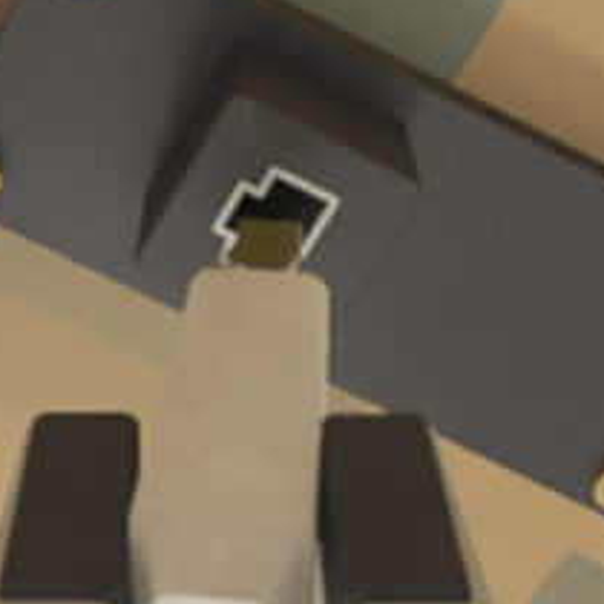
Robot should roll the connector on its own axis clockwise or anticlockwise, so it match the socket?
clockwise
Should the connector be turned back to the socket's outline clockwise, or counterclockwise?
clockwise
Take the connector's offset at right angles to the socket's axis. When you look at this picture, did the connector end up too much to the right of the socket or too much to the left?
left
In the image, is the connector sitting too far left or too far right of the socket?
Left
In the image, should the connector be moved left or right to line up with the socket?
Right
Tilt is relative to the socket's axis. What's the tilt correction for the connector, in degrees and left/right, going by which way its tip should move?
5° left
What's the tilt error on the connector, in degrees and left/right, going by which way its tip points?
5° right
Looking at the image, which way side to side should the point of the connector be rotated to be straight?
Left
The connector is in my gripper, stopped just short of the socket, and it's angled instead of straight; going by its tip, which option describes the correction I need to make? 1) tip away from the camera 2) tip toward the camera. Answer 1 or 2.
2
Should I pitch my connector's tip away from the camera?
No.
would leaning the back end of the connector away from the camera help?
yes
